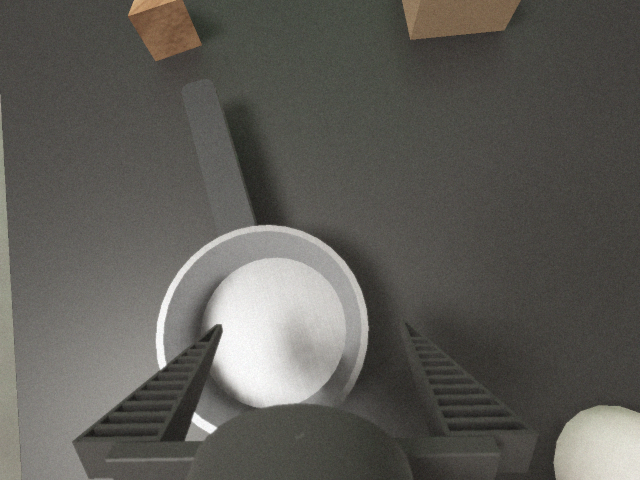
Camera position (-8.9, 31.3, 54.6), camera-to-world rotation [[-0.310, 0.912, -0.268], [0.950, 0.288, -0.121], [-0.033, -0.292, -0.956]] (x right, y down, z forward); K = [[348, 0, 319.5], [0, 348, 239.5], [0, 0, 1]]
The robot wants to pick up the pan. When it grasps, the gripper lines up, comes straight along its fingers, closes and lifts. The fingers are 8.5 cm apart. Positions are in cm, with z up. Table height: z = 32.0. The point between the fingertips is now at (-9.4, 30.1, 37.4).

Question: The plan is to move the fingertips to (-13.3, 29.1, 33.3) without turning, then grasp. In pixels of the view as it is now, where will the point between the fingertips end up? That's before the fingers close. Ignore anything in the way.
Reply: (319, 264)

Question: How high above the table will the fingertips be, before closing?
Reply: 1.3 cm

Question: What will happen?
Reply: It swings in the fingers, since they grip too far from its center of mass.

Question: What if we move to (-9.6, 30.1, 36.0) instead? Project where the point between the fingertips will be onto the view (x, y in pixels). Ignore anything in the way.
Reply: (312, 324)

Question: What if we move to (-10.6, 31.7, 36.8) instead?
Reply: (350, 313)
